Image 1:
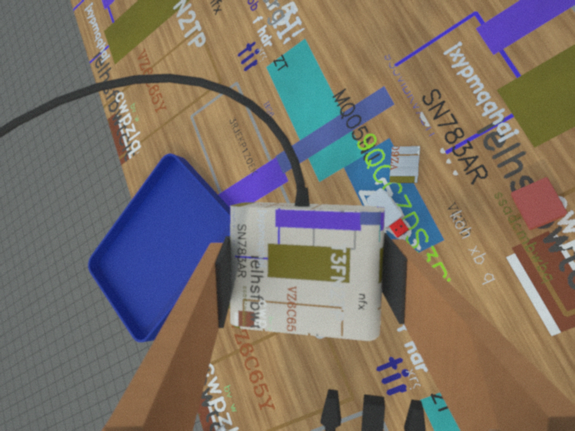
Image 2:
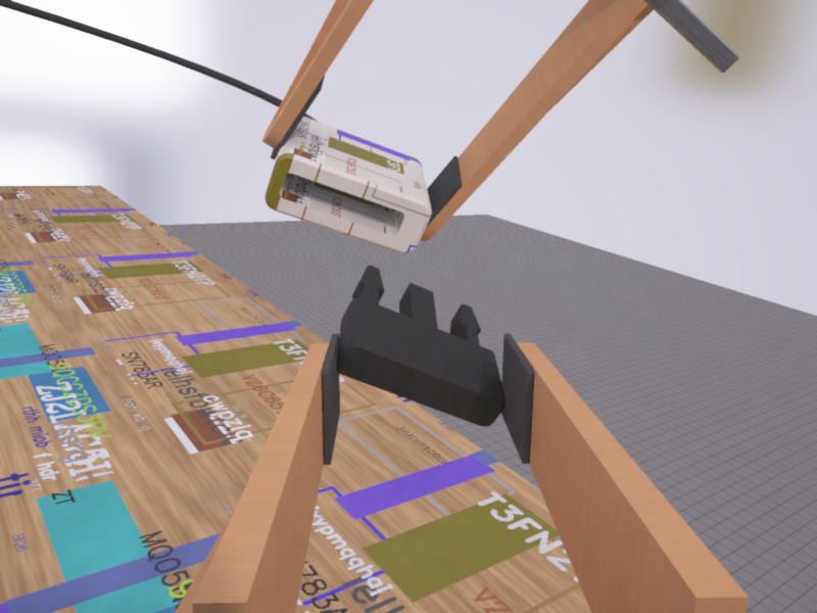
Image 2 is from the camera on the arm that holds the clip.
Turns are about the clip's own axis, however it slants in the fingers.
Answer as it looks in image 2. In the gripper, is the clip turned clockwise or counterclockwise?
Clockwise
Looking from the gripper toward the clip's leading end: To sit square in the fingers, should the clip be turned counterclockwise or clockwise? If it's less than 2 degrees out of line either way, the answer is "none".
Counterclockwise
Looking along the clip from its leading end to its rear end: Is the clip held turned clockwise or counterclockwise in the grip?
Counterclockwise
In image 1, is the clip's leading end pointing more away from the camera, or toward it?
Toward
